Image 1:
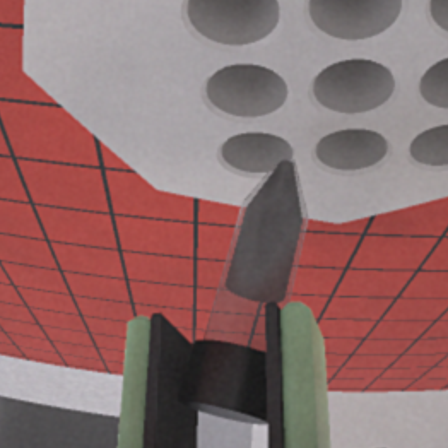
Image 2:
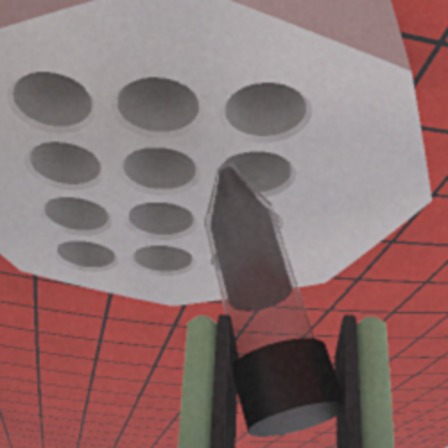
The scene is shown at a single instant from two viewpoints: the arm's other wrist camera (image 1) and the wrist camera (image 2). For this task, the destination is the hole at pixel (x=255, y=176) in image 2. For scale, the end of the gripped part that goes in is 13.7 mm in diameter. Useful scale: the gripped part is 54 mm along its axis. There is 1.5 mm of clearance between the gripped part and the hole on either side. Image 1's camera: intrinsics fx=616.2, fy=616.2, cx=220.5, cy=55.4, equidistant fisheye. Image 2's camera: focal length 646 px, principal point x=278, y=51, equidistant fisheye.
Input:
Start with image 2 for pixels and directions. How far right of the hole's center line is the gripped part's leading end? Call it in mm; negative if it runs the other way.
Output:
-6.3
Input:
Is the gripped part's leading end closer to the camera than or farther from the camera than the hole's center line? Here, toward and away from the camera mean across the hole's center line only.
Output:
closer
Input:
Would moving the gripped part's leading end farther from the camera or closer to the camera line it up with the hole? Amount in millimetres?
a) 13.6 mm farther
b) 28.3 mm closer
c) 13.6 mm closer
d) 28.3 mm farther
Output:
a
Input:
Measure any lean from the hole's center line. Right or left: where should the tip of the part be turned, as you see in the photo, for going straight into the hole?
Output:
right
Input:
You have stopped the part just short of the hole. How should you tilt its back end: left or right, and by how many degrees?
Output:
Left, 11°
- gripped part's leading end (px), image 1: x=287, y=160
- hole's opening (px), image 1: x=246, y=95
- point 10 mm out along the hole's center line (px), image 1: x=244, y=135
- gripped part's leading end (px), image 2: x=225, y=168
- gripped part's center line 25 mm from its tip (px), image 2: x=254, y=273
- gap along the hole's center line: 7.4 mm
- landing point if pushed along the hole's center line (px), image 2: x=225, y=140
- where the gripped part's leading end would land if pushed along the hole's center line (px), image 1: x=287, y=132
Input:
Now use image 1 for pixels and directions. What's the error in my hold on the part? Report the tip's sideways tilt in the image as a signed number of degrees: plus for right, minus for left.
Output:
11°
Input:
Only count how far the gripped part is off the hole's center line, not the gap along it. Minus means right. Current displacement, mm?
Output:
-8.9 mm
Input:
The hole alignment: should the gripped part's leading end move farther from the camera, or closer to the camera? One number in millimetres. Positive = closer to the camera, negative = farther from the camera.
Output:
12.0
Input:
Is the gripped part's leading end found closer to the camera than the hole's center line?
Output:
no
